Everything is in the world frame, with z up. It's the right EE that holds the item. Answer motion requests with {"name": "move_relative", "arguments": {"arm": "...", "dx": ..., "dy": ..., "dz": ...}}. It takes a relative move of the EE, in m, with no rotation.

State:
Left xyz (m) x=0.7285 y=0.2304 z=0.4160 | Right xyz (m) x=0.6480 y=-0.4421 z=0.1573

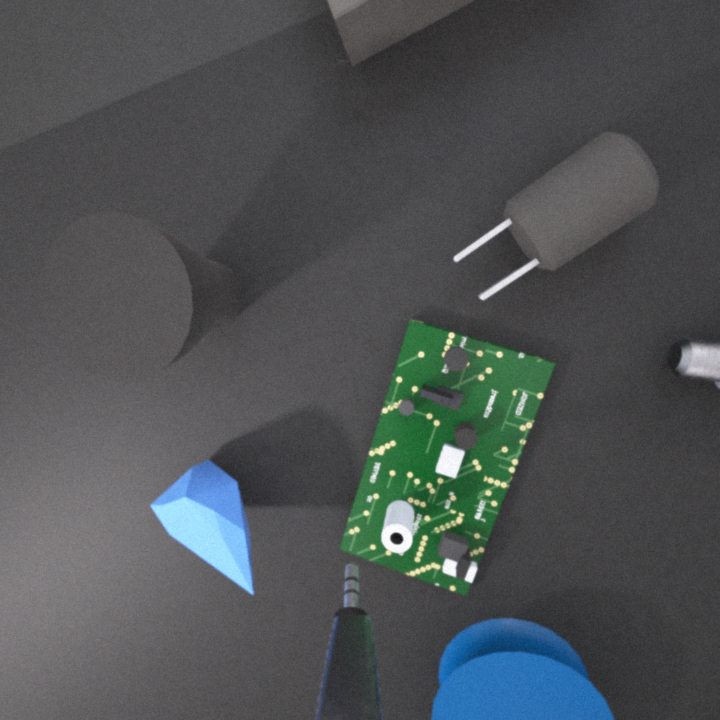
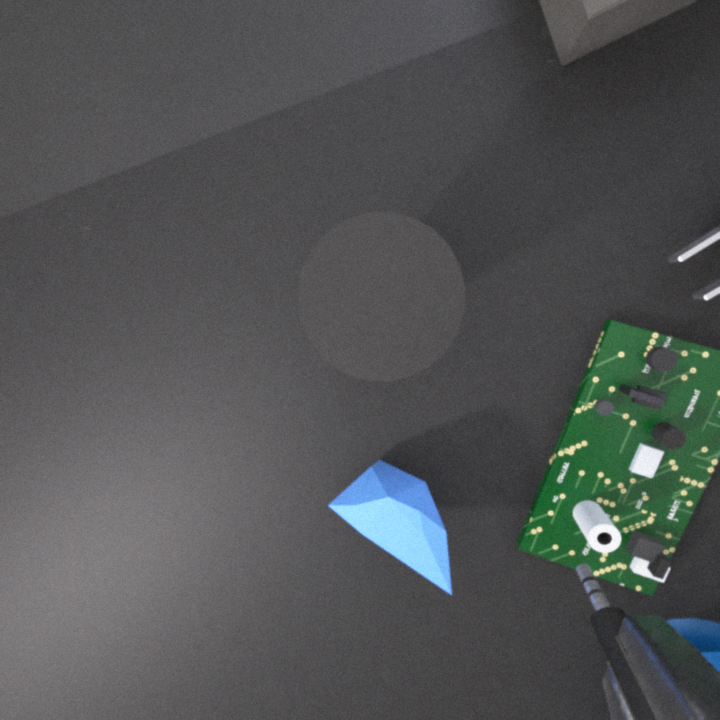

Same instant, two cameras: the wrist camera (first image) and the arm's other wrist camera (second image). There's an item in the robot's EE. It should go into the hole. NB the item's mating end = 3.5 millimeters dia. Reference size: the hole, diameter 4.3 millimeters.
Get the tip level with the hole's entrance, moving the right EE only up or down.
{"name": "move_relative", "arguments": {"arm": "right", "dx": 0.0000, "dy": 0.0000, "dz": -0.0151}}
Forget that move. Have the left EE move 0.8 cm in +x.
{"name": "move_relative", "arguments": {"arm": "left", "dx": 0.0080, "dy": 0.0000, "dz": 0.0000}}
